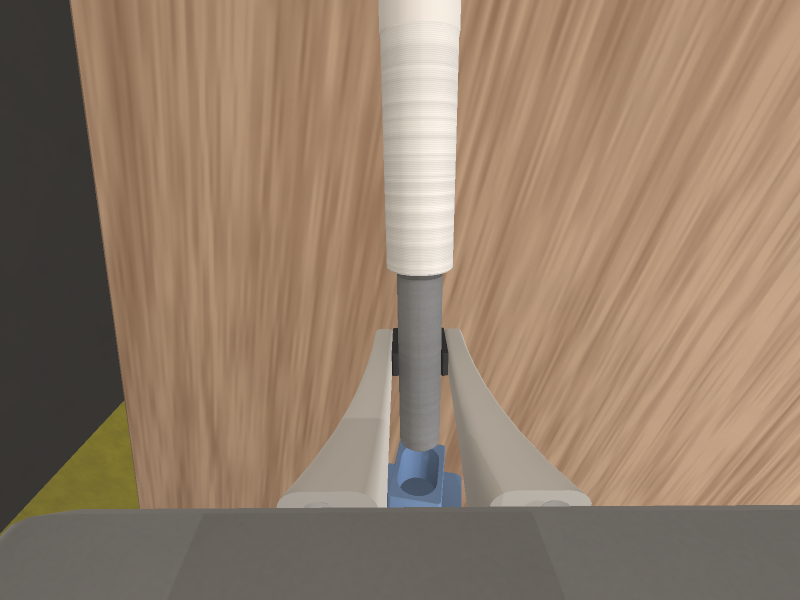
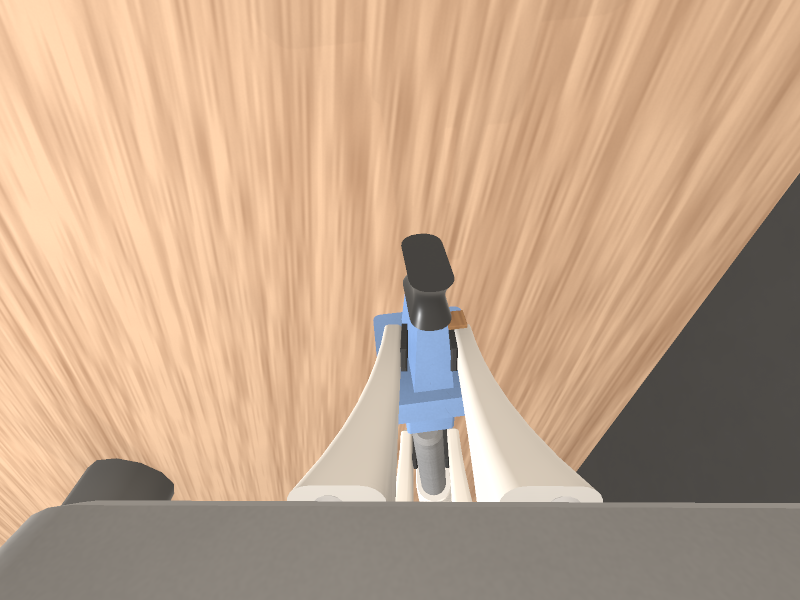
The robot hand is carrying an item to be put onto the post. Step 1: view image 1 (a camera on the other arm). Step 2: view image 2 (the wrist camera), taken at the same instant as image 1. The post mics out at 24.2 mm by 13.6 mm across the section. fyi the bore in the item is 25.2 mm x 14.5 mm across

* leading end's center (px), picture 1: (418, 468)
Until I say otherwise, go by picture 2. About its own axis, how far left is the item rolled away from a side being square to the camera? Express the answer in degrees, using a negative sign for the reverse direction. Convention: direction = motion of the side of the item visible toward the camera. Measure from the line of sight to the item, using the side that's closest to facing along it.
-10
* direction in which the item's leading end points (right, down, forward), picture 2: [0.03, 0.73, 0.68]
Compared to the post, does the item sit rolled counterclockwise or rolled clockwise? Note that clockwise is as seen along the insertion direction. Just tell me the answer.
counterclockwise
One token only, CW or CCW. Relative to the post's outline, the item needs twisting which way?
CW
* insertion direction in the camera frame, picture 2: [0.10, 0.71, 0.70]
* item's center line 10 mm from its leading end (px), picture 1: (417, 488)
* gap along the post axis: 16.0 mm
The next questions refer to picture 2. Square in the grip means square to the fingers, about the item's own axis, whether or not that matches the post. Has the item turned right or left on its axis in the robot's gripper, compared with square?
right
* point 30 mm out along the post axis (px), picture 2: (422, 380)
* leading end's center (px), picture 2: (424, 399)
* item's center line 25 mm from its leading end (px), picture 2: (425, 362)
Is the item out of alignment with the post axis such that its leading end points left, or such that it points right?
left
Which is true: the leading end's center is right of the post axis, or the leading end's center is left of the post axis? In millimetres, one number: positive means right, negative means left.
0.2
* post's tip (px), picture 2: (426, 417)
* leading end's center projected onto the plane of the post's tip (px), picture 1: (418, 432)
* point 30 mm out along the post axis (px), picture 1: (419, 496)
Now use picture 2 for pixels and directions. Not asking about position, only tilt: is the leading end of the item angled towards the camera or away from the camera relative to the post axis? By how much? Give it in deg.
1° towards
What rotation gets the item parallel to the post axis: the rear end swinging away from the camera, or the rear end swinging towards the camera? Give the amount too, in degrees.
1° towards
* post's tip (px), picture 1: (419, 432)
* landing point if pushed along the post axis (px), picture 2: (427, 418)
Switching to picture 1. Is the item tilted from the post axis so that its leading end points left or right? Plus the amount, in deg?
4° right
